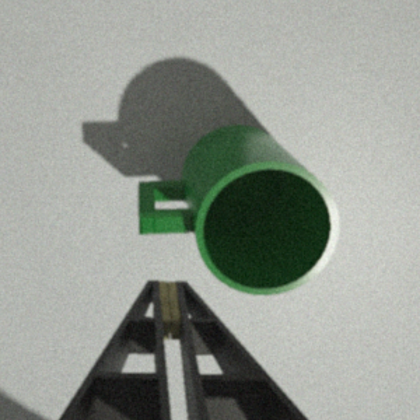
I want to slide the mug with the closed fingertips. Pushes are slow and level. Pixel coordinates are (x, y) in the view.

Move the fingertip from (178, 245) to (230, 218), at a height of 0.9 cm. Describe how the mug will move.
It slides, and turns counterclockwise by about 35° (seen from above).
